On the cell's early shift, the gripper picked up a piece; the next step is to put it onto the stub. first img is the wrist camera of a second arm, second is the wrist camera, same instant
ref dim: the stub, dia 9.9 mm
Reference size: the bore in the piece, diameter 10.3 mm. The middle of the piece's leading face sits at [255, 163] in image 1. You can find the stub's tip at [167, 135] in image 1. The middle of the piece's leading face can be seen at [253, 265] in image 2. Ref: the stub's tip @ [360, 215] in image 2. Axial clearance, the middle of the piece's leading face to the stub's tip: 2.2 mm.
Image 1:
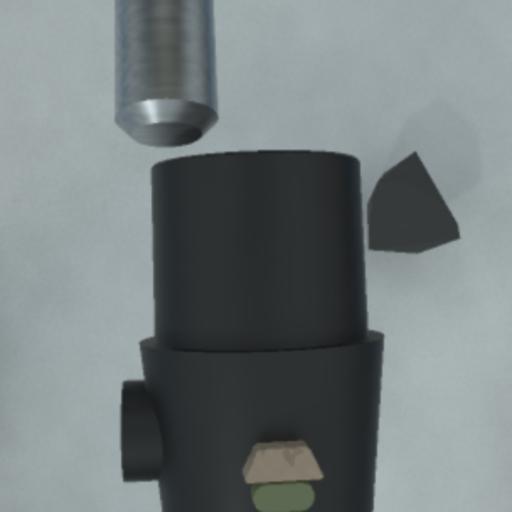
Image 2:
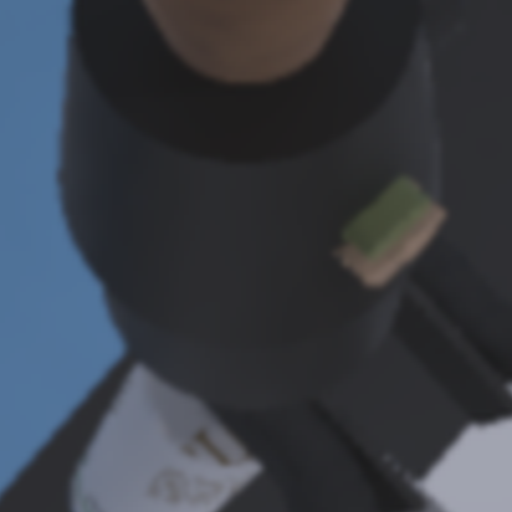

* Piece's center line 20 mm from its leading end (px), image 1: [262, 373]
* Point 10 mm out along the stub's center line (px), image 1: [169, 238]
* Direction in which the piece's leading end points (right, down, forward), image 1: [-0.03, -0.99, 0.10]
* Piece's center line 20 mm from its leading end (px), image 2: [250, 144]
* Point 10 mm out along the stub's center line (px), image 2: [388, 180]
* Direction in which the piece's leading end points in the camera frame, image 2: [-0.07, 0.38, 0.92]
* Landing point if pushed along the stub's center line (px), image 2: [248, 272]
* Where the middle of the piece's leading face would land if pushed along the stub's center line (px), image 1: [253, 142]

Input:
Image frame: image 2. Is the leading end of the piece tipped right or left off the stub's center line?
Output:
Right

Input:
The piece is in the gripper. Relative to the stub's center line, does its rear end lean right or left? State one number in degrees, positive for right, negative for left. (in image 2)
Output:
-9

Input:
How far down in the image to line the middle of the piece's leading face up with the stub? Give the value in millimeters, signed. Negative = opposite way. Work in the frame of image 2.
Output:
-4

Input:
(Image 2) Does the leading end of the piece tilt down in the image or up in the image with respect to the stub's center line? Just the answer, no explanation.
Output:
Down

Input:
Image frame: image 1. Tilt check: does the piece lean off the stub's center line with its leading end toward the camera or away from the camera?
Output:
Toward

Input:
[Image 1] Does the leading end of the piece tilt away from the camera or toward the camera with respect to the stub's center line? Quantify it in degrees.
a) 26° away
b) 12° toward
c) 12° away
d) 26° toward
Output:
b
